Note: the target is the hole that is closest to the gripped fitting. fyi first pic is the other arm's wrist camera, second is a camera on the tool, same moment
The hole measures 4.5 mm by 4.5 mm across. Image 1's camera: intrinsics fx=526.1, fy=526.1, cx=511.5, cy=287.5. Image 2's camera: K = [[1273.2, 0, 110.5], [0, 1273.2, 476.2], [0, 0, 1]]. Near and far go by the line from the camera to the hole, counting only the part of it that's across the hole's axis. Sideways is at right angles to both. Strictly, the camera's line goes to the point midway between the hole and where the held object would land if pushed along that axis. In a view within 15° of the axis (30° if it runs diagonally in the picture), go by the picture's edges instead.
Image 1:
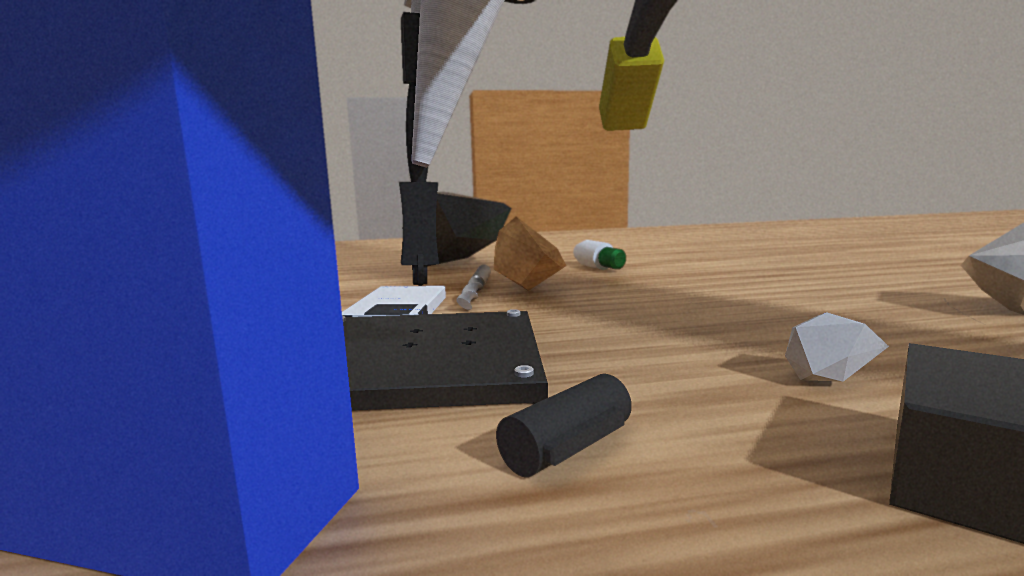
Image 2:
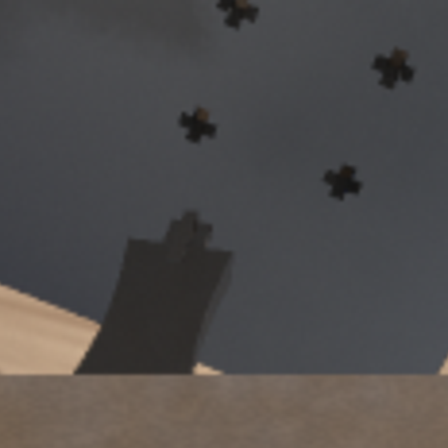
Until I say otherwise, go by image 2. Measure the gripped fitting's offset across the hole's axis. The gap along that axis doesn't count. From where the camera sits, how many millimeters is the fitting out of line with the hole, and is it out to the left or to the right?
4.4 mm, to the right

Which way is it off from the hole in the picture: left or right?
Right

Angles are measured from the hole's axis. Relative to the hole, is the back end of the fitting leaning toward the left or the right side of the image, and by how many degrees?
Toward the right side, 3 degrees

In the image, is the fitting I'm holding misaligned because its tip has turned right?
No

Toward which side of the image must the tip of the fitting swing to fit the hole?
Right

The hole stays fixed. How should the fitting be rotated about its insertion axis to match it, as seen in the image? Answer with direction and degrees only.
clockwise 15 degrees

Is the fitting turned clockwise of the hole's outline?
No.

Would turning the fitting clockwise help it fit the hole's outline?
Yes.
